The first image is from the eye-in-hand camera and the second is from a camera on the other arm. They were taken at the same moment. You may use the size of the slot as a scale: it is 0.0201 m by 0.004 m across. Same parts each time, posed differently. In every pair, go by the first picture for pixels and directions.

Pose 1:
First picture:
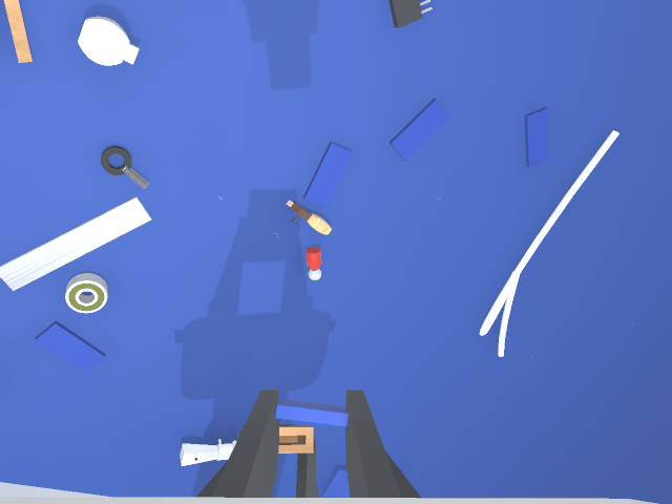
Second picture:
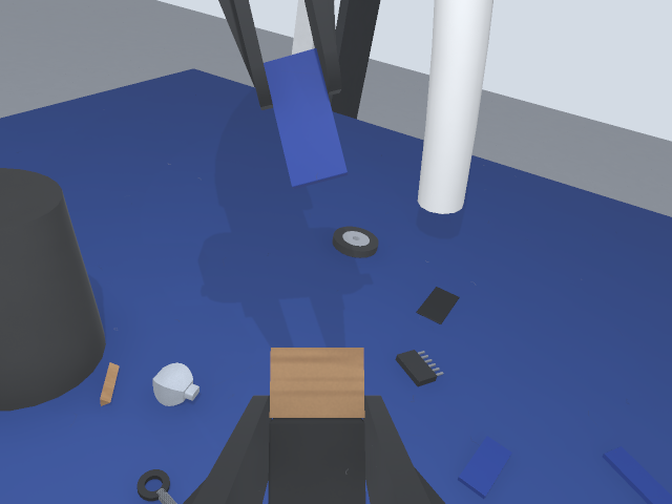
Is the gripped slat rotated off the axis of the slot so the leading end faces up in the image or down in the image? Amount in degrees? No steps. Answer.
Up, 2 degrees
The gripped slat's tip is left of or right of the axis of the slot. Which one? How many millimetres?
Right, 0.7 mm
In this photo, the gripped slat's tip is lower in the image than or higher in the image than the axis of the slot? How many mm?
Higher, 13.5 mm
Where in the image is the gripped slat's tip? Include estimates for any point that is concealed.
x=313, y=408

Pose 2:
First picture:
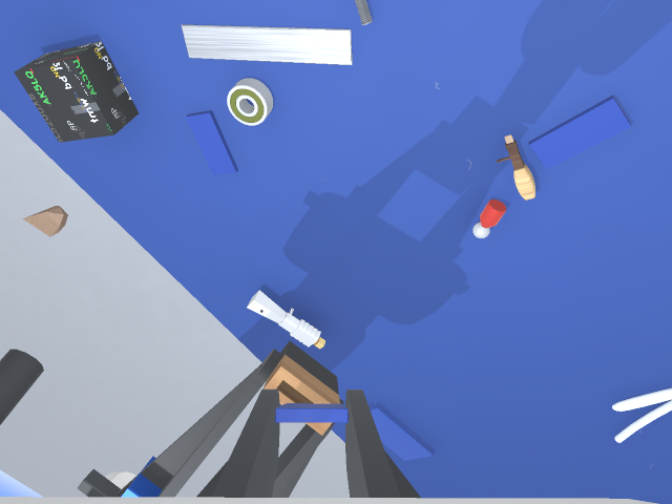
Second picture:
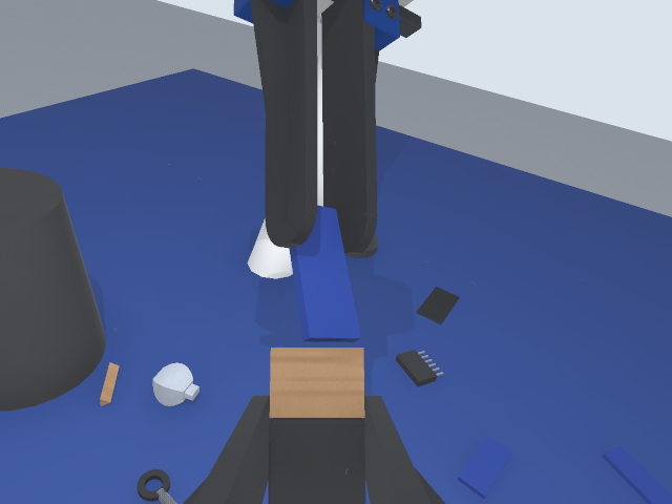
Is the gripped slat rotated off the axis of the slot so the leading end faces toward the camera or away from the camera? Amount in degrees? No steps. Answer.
Away, 16 degrees
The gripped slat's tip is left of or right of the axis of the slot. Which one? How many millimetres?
Right, 4.5 mm
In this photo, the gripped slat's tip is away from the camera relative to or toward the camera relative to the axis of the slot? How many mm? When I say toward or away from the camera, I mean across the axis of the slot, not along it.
Away, 1.7 mm
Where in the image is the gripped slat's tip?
x=313, y=408
